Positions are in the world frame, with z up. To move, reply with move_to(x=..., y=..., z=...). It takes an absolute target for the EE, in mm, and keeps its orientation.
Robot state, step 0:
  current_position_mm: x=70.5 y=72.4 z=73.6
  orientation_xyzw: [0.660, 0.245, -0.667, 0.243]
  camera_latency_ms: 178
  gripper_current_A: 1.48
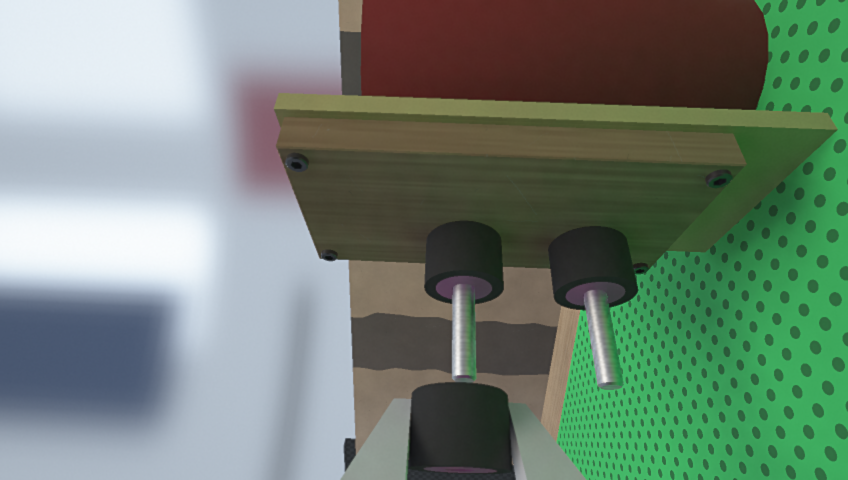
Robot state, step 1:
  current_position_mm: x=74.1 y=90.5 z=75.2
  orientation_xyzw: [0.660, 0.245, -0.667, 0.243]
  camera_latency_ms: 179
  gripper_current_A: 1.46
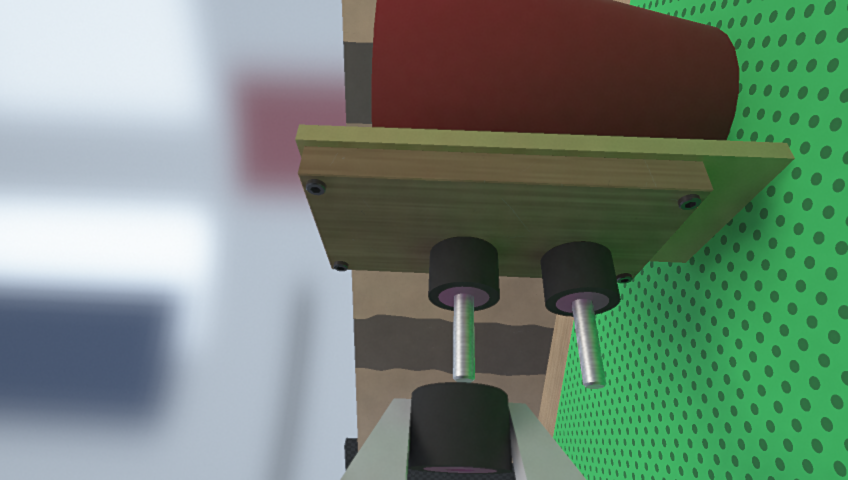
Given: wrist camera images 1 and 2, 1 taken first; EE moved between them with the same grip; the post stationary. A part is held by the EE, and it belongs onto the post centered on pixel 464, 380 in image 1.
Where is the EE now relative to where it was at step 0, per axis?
x=3.6 y=18.1 z=1.6
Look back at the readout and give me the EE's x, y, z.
x=74.1 y=90.5 z=75.2
